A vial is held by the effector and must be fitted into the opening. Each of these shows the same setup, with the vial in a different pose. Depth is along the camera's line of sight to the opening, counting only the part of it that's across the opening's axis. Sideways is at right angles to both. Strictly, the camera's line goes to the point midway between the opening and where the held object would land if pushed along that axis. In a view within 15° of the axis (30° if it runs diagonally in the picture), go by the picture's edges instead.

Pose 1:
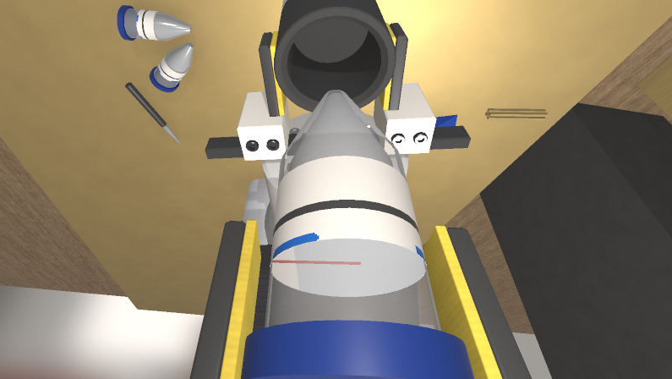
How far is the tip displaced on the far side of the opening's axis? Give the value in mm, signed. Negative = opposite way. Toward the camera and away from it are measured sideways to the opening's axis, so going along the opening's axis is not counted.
2.6
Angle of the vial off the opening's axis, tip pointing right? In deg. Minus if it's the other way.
2
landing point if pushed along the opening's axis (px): (332, 75)
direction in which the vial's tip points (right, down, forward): [0.05, -0.73, 0.68]

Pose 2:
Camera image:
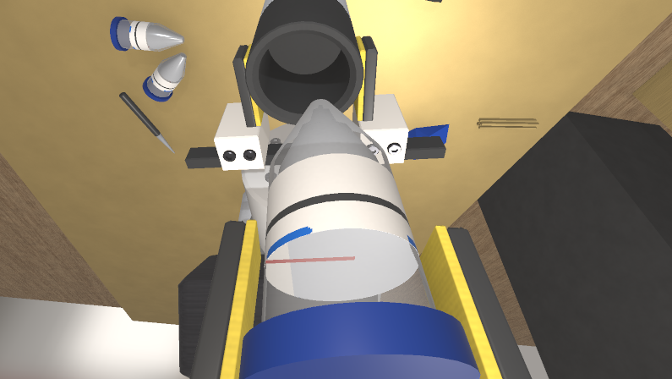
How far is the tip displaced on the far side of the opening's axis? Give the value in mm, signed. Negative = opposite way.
2.9
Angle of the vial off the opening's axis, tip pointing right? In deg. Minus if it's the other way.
-3
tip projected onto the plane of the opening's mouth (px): (319, 87)
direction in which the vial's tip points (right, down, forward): [-0.02, -0.67, 0.74]

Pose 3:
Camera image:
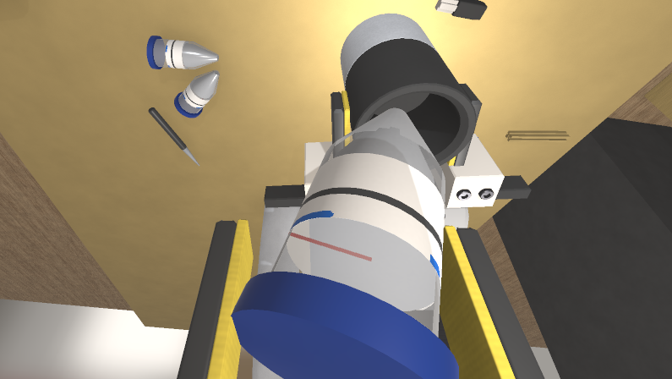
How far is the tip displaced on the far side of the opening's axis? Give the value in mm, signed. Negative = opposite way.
-11.7
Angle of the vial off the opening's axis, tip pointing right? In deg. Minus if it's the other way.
18
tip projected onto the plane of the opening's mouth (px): (392, 110)
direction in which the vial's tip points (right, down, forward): [0.37, -0.60, 0.71]

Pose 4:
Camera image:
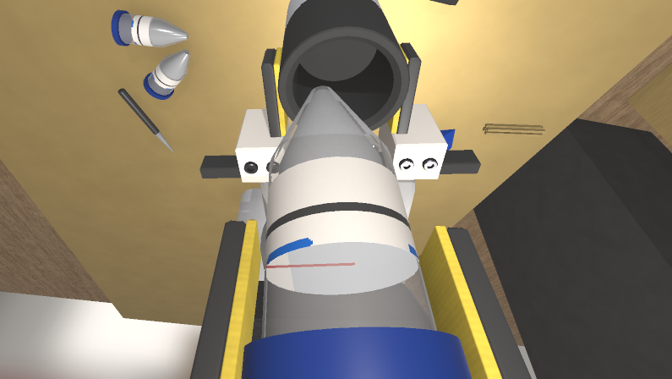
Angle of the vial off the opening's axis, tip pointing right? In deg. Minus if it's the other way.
-1
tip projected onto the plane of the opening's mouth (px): (321, 91)
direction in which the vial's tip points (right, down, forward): [-0.01, -0.75, 0.66]
